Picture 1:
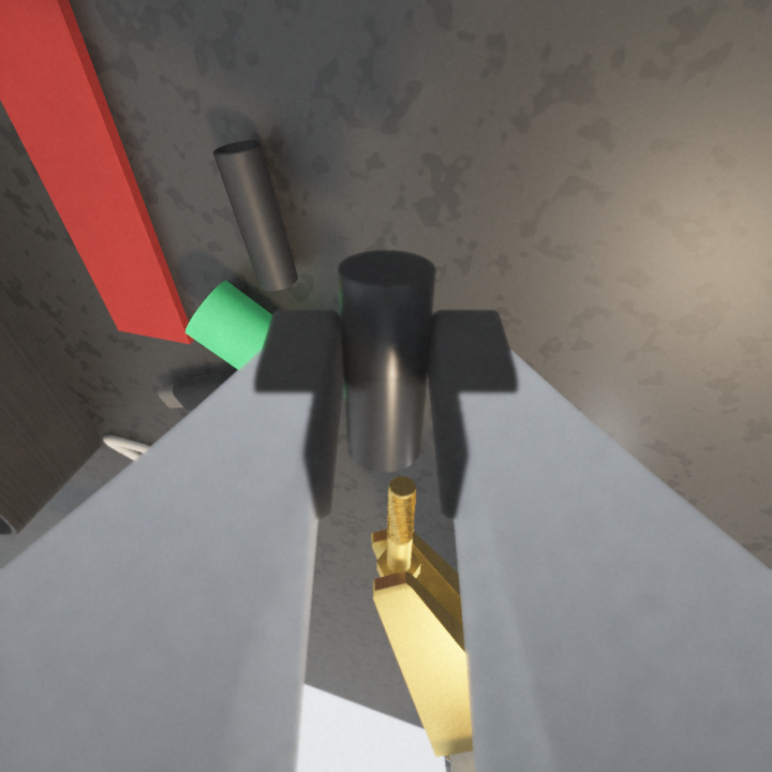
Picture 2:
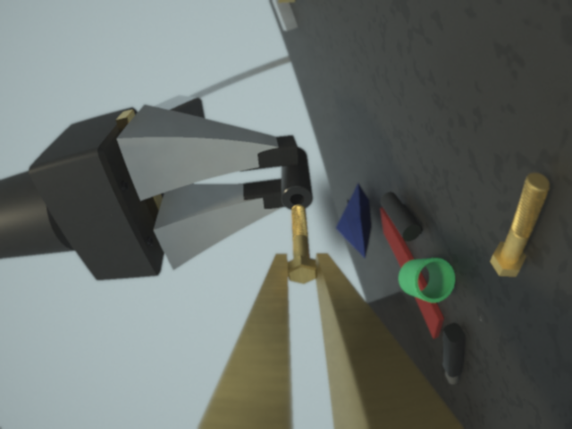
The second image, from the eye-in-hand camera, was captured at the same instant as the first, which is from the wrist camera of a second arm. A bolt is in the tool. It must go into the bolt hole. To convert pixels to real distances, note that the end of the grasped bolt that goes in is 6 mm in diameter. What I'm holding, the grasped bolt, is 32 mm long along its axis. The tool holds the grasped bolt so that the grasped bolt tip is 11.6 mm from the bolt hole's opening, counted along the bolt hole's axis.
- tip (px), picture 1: (402, 486)
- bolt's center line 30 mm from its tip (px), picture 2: (302, 270)

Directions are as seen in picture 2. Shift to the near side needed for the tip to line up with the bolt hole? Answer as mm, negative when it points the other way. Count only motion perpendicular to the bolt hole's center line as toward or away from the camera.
-3.8

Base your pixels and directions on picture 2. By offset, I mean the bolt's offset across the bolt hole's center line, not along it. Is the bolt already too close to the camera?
Yes
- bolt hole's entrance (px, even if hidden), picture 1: (384, 446)
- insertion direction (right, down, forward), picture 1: [0.01, -0.80, -0.60]
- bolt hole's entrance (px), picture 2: (297, 199)
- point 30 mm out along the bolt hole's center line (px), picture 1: (383, 540)
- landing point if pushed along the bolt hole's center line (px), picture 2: (297, 192)
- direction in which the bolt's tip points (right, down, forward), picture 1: [0.01, -0.80, -0.60]
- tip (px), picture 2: (298, 210)
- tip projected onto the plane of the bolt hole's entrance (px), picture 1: (404, 445)

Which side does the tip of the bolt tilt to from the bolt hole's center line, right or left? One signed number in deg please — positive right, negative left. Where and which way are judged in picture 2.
0
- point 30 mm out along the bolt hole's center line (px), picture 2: (300, 251)
